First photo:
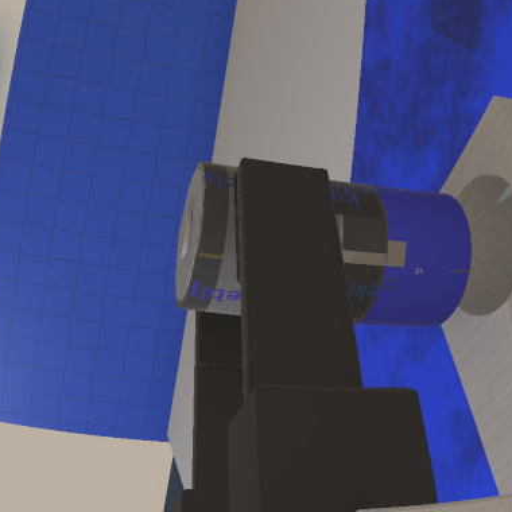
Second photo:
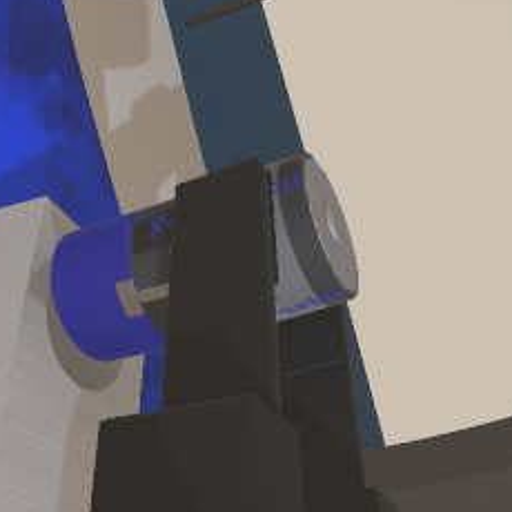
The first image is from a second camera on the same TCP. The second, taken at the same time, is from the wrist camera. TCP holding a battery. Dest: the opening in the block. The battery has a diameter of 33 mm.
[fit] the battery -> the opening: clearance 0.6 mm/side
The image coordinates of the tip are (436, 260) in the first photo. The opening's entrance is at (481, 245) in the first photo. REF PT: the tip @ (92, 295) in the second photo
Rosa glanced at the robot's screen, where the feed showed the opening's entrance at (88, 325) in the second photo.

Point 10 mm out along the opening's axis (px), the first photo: (446, 243)
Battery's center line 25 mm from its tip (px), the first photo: (342, 252)
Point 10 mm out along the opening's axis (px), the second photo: (121, 320)
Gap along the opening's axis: 7.0 mm
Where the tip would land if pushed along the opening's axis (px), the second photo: (69, 299)
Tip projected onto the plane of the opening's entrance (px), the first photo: (459, 261)
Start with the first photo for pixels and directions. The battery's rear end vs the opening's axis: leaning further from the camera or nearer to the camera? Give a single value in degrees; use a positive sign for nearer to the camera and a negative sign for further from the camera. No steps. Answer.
-3
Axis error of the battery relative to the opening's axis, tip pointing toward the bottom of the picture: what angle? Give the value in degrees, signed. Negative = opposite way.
1
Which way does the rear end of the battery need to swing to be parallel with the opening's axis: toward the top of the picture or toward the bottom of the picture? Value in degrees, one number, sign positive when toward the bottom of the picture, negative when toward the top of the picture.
1
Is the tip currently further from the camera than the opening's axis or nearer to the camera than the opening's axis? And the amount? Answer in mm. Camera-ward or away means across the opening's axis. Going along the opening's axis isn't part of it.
8.5 mm further
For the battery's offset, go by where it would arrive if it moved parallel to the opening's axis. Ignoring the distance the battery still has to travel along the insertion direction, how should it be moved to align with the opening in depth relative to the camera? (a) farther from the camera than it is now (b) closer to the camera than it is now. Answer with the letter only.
b
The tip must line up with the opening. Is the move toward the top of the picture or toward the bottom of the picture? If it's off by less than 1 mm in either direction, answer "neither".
Up
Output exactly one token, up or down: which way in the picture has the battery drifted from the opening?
down
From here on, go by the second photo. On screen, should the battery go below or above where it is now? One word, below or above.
below
